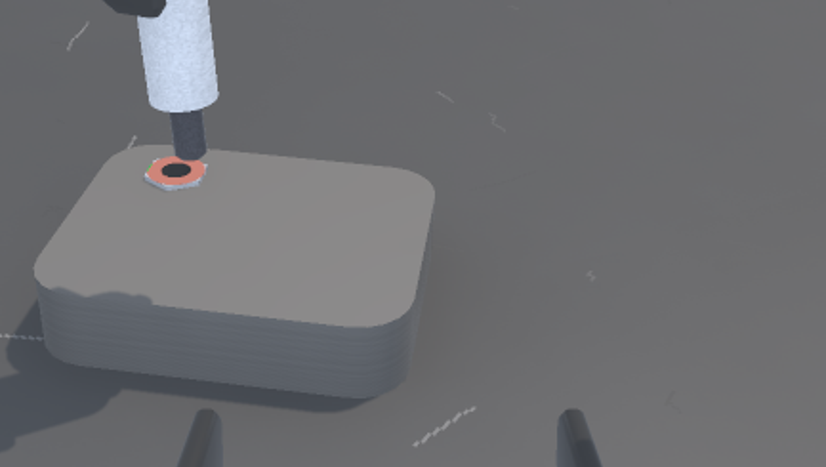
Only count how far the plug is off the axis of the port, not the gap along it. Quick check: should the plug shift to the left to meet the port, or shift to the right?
It should shift to the left.

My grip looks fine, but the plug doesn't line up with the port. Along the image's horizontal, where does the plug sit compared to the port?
To the right of it.

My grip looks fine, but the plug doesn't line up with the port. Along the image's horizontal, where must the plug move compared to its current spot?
To the left of it.

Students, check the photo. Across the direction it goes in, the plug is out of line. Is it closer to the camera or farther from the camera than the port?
Closer

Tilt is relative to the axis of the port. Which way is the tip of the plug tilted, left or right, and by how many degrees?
Right, 3 degrees
